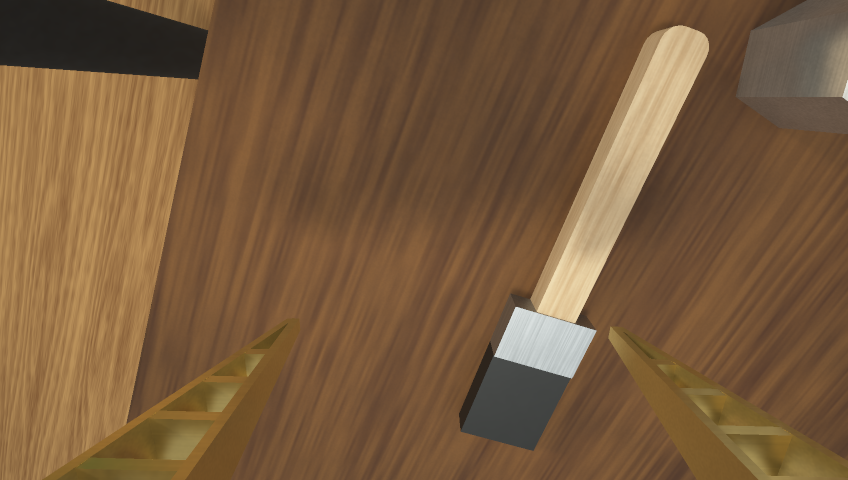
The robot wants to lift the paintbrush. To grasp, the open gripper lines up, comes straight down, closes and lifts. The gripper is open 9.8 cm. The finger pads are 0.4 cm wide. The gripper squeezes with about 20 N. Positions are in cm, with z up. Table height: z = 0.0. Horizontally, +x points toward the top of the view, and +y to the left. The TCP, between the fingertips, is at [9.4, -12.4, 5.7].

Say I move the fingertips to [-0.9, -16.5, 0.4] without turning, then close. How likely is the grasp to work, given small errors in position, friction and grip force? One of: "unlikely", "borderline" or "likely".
unlikely
